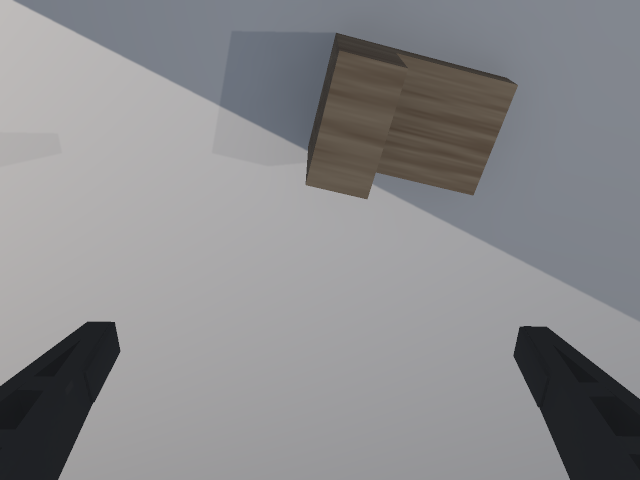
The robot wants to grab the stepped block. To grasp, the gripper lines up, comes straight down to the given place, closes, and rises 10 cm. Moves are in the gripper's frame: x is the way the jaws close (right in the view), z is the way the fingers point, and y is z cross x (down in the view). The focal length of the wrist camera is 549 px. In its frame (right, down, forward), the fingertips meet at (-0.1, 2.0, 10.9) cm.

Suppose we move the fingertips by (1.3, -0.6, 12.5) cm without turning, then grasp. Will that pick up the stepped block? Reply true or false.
true

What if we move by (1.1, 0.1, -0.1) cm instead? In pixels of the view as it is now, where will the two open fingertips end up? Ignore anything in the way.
(173, 345) and (571, 349)

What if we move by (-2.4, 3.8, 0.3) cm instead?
(43, 459) and (379, 463)

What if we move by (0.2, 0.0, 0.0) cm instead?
(127, 335) and (524, 340)

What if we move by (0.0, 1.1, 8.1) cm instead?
(201, 215) and (435, 218)
